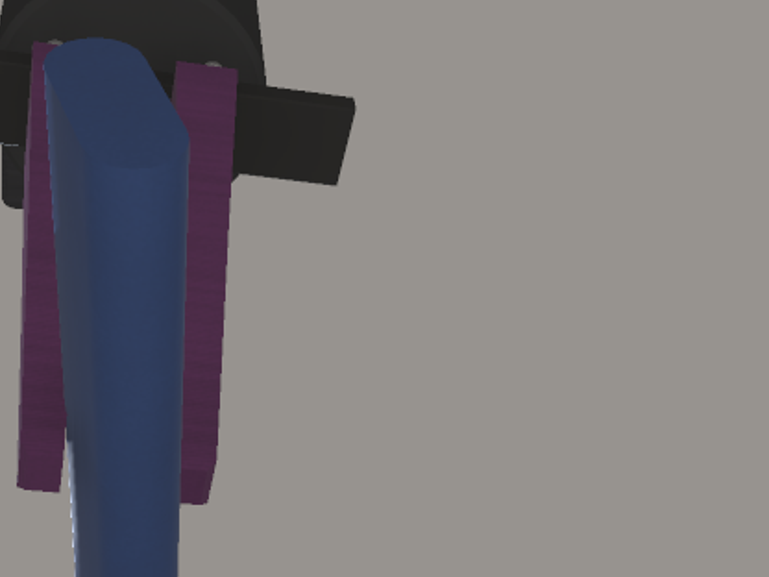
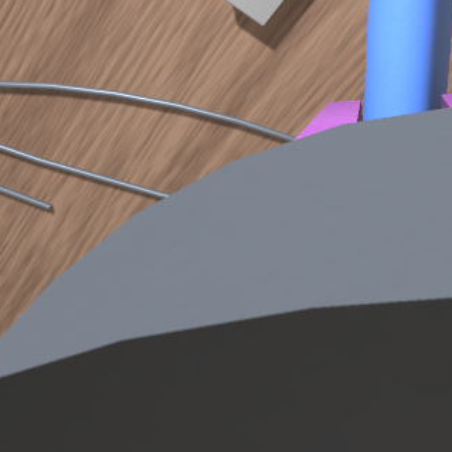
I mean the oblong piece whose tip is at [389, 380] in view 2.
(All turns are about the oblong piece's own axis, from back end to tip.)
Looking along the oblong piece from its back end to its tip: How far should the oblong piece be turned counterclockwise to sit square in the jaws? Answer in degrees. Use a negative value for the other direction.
+18.0

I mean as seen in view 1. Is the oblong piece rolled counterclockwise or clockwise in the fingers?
counterclockwise

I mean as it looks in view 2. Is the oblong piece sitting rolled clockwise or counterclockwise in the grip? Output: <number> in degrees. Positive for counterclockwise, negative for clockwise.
-18.0

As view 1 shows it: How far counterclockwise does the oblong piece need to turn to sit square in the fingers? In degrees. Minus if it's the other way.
-18.0
